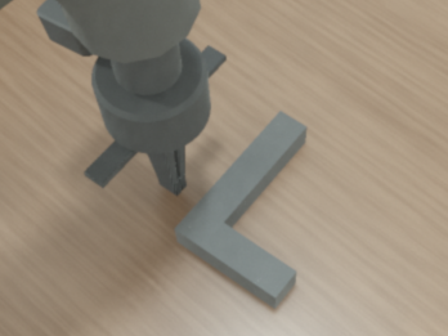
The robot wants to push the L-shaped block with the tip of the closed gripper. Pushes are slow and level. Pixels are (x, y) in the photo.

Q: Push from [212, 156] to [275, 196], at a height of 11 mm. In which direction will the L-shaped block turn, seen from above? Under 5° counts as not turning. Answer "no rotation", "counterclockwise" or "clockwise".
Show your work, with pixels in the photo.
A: In the photo, it goes mostly right.
The center of mass is at [245, 210].
The push's line passes above the center of mass.
Pushing right, above the center of mass, turns it clockwise.
Answer: clockwise
